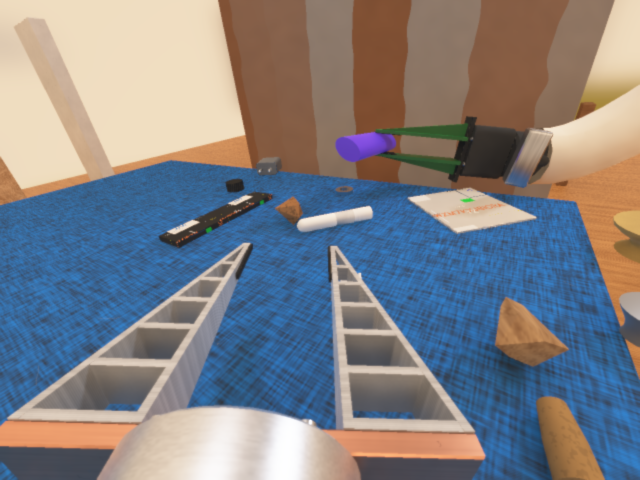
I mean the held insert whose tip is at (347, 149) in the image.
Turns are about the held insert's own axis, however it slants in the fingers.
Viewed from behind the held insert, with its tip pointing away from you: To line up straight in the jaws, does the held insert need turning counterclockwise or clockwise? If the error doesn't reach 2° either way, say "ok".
clockwise

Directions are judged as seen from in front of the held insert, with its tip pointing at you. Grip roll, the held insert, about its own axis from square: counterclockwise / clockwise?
clockwise

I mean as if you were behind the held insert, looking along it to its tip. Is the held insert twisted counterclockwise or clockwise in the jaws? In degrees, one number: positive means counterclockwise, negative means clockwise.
+26.4

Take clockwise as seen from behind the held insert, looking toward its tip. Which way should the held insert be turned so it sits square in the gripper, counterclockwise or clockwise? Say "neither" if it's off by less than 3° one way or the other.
clockwise
